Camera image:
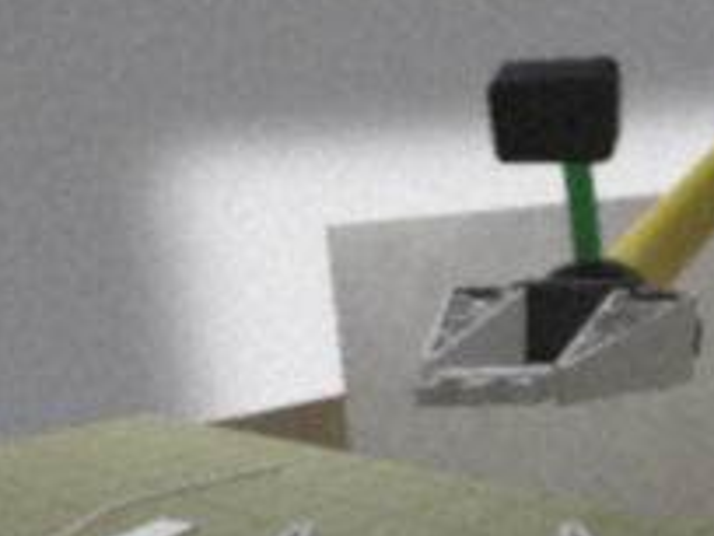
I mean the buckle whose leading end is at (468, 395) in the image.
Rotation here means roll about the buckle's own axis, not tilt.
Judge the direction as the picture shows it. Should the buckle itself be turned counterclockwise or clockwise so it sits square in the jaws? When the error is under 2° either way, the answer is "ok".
clockwise
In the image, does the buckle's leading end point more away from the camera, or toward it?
toward
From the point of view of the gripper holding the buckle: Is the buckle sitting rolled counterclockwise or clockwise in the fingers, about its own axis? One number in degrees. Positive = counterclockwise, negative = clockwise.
-4
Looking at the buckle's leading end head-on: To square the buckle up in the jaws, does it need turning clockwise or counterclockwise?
clockwise
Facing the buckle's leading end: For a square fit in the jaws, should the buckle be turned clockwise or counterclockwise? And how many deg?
clockwise, 4°
